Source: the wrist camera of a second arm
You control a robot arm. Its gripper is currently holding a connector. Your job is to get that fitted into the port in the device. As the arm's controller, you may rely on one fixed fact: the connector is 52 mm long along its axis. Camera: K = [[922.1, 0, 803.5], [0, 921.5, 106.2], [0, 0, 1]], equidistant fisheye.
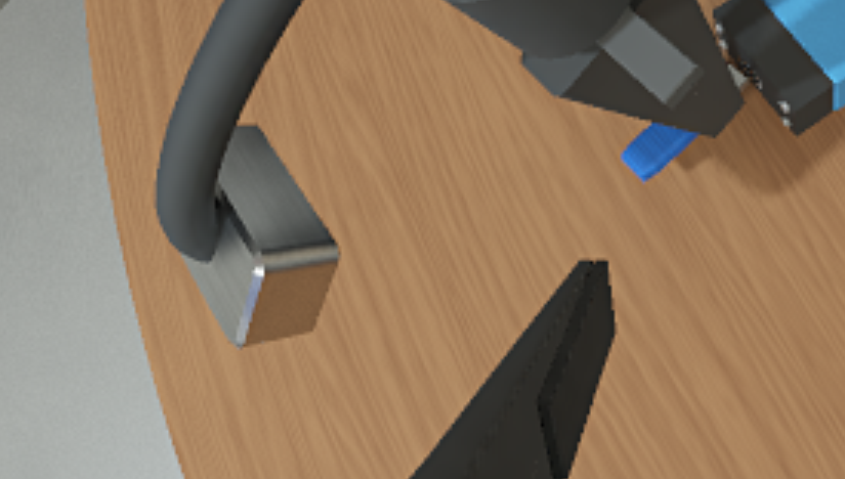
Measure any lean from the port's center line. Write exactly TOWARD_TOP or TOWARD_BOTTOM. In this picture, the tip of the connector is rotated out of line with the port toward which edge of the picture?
TOWARD_TOP

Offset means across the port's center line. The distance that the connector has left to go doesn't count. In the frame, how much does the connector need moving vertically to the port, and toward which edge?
2.9 mm, toward the bottom edge

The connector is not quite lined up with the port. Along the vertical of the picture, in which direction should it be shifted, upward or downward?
Downward

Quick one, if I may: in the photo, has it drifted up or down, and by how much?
Up, 2.9 mm
